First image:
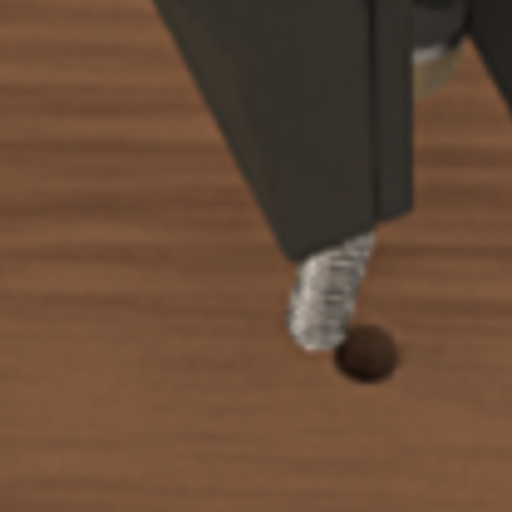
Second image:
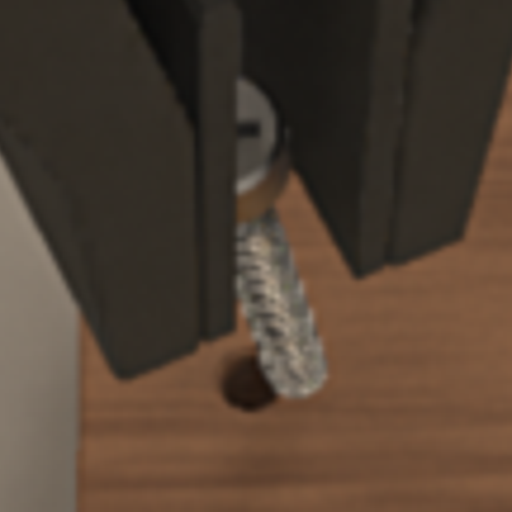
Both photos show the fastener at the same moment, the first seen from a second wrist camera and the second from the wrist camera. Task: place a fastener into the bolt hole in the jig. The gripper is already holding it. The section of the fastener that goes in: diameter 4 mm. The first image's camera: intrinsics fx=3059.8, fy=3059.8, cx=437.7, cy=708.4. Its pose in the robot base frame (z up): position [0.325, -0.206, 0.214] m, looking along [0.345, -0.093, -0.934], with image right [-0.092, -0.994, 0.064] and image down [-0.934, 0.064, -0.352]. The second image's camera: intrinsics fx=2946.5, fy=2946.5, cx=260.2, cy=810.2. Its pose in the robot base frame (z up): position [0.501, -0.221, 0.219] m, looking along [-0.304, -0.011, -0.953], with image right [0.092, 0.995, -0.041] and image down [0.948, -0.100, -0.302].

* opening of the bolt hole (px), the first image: [367, 350]
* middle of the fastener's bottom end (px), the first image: [316, 324]
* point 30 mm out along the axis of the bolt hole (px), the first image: [390, 96]
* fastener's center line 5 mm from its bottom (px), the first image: [327, 282]
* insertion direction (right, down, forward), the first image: [-0.06, 0.35, 0.93]
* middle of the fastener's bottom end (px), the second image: [298, 371]
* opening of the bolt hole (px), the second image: [249, 380]
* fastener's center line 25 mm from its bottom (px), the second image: [239, 203]
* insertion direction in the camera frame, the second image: [0.04, 0.30, 0.95]
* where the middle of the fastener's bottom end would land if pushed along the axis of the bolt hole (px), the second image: [299, 386]
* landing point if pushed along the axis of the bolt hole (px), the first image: [315, 341]
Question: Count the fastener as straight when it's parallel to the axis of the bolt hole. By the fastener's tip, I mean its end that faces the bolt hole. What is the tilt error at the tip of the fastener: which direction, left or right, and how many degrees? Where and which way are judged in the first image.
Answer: Left, 6.0°
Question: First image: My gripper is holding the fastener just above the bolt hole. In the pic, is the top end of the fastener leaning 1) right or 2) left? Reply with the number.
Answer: 1
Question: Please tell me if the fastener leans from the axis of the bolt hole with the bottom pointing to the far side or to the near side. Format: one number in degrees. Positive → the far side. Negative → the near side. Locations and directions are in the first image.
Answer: -3.5
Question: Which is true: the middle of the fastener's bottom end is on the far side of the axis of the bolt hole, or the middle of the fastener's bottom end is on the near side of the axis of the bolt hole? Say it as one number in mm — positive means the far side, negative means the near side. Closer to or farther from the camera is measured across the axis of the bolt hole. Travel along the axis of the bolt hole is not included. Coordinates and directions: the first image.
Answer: 0.3
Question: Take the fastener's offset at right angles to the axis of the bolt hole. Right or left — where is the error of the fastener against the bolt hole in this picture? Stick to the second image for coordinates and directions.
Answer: Right
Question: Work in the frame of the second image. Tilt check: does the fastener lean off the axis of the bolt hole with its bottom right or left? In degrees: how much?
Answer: right, 6.4 deg
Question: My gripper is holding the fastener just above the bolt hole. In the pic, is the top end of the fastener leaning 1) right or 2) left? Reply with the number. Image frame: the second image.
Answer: 2
